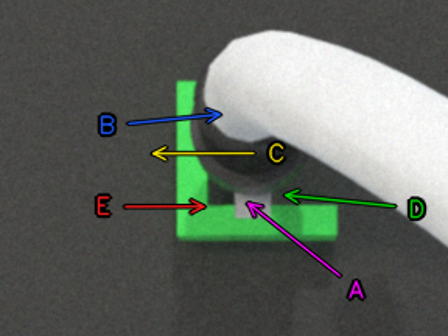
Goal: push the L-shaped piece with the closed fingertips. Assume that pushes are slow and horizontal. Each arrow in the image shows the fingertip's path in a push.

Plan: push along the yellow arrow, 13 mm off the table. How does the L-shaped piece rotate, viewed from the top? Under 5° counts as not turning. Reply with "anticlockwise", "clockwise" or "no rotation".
anticlockwise
